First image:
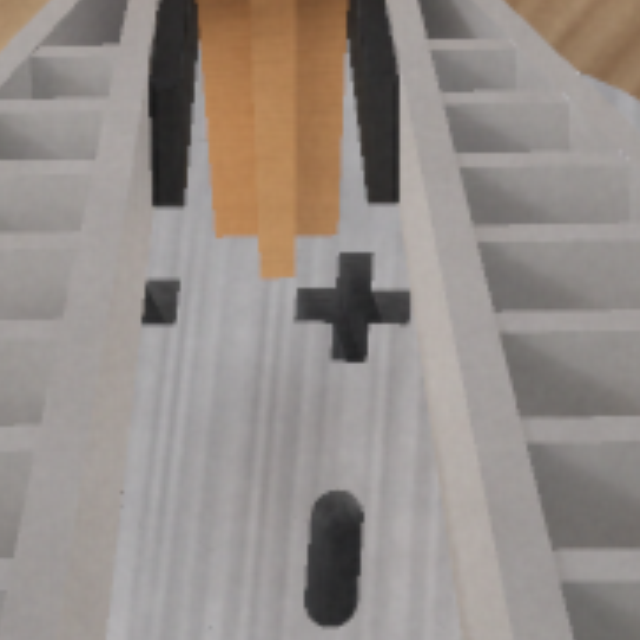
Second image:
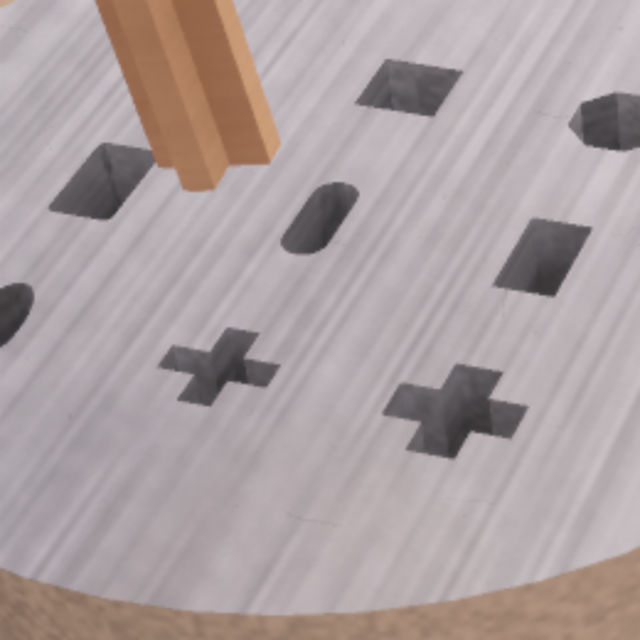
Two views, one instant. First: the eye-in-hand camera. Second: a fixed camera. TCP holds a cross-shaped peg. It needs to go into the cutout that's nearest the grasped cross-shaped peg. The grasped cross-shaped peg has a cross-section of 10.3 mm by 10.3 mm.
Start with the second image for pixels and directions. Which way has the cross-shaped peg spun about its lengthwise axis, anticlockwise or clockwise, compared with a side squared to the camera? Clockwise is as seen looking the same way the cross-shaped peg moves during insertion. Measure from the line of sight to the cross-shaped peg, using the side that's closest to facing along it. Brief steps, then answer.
Across its bottom, its midline runs from (170, 161) to (272, 157)
Square to the camera, that would run from (167, 177) to (274, 142)
So it's rolled about 30° clockwise
So: clockwise

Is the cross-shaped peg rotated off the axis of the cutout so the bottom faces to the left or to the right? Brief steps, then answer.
Bottom at (221, 159)
10 mm back along its center line: (184, 56)
If it were straight, that would be at (201, 58)
The difference has a component of 16.9 px to the left
At about 12.44 px/mm, that's 16.9 / 12.44 = 1.4 mm
Its upper end leans asin(1.4 / 10) = 8° that way, so its bottom points to the right
So: right

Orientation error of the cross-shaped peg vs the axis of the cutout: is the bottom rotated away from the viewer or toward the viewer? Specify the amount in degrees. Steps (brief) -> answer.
Bottom at (221, 159)
10 mm back along its center line: (184, 56)
If it were straight, that would be at (201, 58)
The difference has a component of 5.9 px away from the viewer
At about 6.67 px/mm, that's 5.9 / 6.67 = 0.9 mm
Its upper end leans asin(0.9 / 10) = 5° that way, so its bottom points toward the viewer
So: 5 deg toward

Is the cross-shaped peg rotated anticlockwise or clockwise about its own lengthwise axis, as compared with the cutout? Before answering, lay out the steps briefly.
Across its bottom, its midline runs from (170, 161) to (272, 157)
Matched to the cutout, that would run from (172, 158) to (270, 160)
So it's rolled about 6° anticlockwise
So: anticlockwise
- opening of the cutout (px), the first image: (352, 306)
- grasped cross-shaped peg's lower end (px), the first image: (276, 222)
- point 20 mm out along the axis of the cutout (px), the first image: (319, 215)
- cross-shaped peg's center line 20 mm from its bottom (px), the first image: (274, 116)
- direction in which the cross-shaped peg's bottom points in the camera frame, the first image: [0.02, 0.53, 0.85]
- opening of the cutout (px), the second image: (218, 366)
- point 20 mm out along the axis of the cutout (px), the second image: (181, 184)
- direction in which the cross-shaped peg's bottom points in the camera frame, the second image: [0.16, 0.74, 0.66]
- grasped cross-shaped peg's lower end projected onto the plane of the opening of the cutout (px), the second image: (259, 361)
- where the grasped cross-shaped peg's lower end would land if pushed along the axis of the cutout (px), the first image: (316, 321)

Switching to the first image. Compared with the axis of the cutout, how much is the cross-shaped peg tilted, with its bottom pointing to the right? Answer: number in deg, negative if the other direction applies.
-8

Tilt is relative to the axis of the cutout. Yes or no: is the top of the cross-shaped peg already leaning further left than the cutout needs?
no

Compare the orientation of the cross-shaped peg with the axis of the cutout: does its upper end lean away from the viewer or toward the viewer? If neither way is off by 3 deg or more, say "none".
toward

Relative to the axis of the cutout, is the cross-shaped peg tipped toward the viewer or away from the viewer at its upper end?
toward
